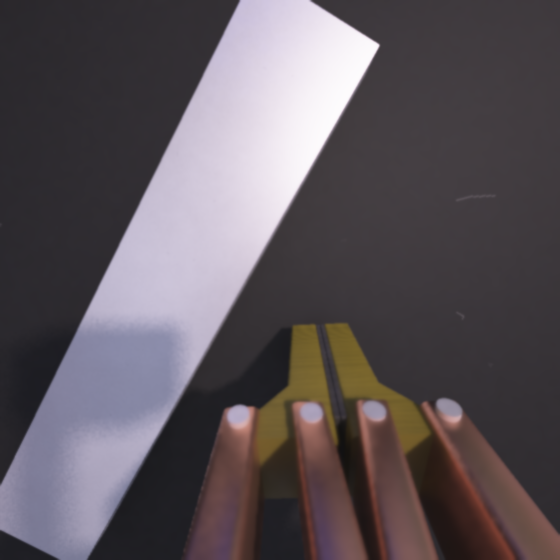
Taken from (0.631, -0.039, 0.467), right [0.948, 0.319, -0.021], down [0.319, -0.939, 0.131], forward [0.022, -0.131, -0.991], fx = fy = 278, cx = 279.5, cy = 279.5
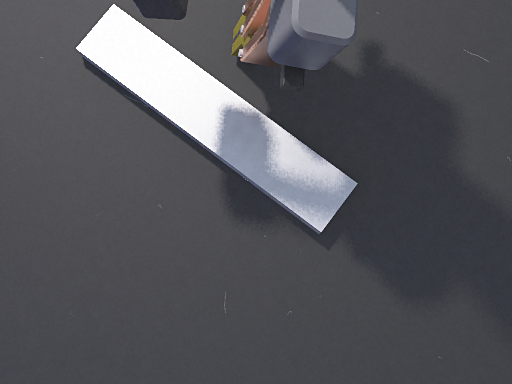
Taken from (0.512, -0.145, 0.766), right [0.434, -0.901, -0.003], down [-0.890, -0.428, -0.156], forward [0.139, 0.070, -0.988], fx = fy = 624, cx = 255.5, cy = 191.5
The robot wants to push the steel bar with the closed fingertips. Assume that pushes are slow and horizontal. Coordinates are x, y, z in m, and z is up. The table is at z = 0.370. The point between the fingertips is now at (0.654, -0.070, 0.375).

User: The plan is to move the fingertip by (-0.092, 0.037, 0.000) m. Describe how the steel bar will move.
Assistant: It slides, and turns counterclockwise by about 40° (seen from above).

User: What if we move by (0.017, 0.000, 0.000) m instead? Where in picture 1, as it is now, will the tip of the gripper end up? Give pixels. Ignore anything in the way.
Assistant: (367, 365)
